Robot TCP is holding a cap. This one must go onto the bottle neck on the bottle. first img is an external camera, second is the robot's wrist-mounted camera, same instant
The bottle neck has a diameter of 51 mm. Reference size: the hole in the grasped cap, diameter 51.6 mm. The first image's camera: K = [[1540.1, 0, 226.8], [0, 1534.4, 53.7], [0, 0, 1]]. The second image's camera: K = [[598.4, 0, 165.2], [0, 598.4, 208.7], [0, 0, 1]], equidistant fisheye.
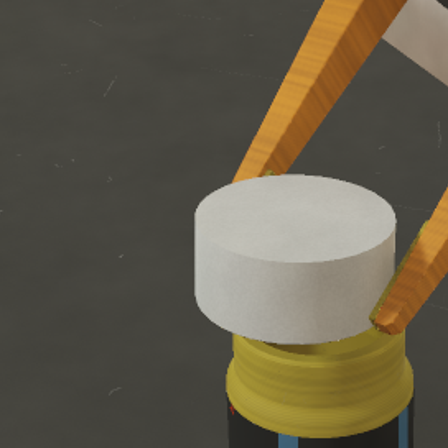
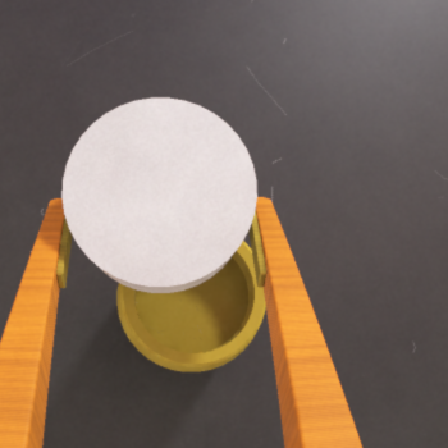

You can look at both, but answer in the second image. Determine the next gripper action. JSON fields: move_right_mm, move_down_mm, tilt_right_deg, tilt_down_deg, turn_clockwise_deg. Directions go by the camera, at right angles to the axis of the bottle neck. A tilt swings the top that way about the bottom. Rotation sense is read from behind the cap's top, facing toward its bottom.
{"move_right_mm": 11.8, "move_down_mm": 24.7, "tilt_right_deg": 1, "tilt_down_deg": -1, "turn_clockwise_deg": 0}
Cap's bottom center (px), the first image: (294, 294)
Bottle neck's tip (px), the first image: (318, 318)
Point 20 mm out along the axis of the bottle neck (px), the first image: (317, 258)
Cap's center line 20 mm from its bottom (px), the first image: (294, 229)
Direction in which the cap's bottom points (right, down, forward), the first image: [0.00, 0.94, 0.34]
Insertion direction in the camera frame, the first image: [0.04, 0.94, 0.34]
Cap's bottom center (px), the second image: (160, 207)
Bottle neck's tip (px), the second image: (194, 292)
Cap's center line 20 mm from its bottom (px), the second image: (159, 192)
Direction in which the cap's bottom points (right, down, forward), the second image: [0.01, 0.21, 0.98]
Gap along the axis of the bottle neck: 22.8 mm
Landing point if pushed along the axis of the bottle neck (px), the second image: (160, 222)
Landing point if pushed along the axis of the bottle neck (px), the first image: (295, 366)
